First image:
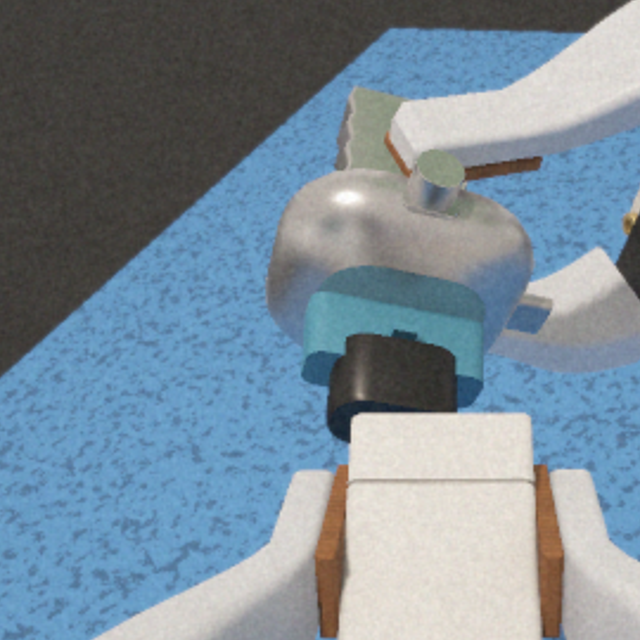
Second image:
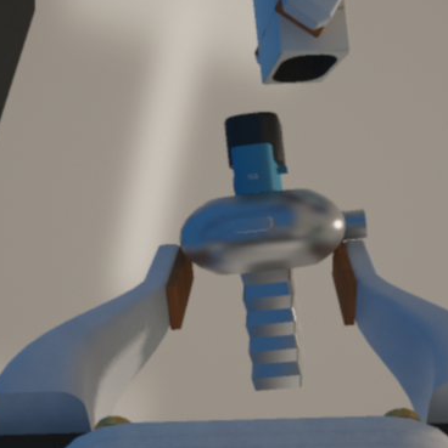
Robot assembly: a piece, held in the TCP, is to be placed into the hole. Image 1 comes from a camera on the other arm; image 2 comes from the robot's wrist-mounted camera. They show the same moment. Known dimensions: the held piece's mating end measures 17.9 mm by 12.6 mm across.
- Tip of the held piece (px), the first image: (391, 427)
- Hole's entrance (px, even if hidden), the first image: (442, 445)
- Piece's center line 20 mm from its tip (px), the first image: (395, 313)
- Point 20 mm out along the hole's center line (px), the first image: (443, 316)
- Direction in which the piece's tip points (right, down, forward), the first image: [0.01, 0.86, -0.52]
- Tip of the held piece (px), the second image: (253, 121)
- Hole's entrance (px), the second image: (303, 69)
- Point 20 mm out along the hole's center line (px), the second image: (313, 156)
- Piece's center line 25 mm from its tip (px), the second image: (264, 226)
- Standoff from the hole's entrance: 9.5 mm
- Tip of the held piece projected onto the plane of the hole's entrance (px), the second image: (248, 81)
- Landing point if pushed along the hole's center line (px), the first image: (389, 488)

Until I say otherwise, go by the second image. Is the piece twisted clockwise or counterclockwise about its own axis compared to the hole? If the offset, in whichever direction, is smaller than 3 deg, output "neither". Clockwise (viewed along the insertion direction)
Counterclockwise

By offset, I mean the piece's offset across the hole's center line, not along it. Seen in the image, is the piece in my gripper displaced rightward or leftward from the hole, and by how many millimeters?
Leftward, 12.9 mm

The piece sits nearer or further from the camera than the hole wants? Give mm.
Further, 4.2 mm.

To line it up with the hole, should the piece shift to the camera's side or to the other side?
the camera's side

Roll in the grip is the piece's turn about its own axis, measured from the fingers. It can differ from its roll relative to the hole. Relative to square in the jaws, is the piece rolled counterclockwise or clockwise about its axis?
Counterclockwise

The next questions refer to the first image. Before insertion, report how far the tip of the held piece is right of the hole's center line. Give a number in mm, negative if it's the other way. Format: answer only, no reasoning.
-6.7

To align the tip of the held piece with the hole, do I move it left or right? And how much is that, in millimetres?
6.7 mm right
